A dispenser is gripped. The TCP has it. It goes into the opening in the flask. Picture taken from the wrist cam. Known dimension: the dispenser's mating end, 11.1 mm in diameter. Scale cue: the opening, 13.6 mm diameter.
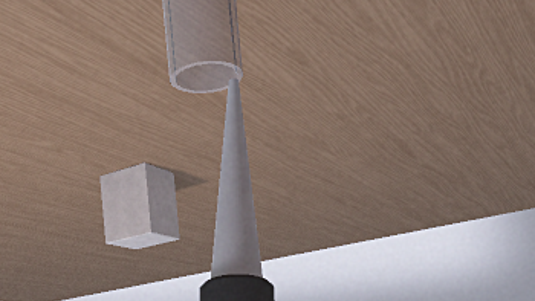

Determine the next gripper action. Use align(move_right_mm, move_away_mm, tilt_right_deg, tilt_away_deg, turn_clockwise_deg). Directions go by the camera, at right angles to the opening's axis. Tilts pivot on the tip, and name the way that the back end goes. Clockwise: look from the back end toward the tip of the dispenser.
align(-5.9, -0.5, 4, 9, 0)
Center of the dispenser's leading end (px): [233, 81]
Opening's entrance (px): [206, 77]
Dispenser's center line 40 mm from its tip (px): [236, 254]
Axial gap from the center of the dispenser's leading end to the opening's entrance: 1.2 mm
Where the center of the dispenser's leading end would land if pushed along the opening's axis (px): [233, 75]
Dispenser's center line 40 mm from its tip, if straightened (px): [250, 261]
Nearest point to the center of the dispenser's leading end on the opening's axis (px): [206, 83]
